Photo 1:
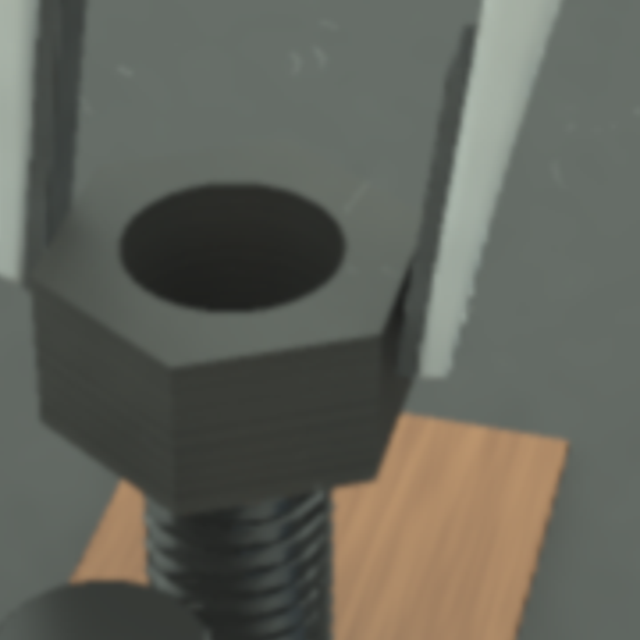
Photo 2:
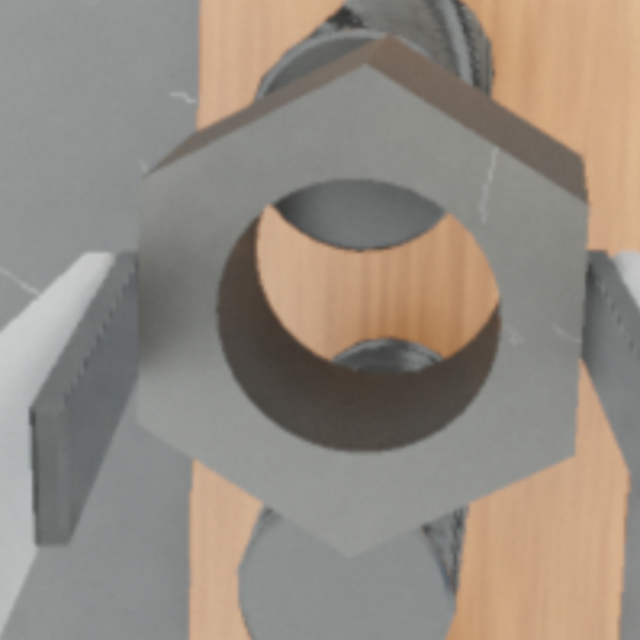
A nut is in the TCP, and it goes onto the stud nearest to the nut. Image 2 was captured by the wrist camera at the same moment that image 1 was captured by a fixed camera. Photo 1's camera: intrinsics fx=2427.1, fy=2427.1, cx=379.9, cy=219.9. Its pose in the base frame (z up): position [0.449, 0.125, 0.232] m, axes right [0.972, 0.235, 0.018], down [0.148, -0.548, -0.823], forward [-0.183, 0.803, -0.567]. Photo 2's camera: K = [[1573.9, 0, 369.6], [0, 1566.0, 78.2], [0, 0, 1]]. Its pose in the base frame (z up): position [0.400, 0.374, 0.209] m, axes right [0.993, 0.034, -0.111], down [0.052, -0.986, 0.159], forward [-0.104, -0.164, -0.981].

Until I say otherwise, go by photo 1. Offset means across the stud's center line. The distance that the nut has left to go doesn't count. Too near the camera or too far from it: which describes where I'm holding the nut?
Too near the camera.
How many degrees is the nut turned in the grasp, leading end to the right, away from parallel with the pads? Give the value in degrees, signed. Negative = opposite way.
6
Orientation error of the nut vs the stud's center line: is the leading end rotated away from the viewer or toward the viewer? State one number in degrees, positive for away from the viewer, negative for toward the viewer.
0
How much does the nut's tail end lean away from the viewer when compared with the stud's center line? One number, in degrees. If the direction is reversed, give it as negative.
0
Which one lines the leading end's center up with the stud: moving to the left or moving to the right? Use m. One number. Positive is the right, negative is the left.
0.000
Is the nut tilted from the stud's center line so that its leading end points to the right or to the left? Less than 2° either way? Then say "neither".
neither
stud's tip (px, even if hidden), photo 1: (235,362)
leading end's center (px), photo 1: (234,392)
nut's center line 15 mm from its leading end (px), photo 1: (233,285)
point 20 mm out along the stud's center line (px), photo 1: (233,222)
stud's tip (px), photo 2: (359,143)
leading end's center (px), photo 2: (380,254)
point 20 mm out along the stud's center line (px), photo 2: (332,188)
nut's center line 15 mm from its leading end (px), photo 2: (364,299)
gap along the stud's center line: 0.004 m
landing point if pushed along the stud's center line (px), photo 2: (385,243)
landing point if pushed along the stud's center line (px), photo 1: (235,419)
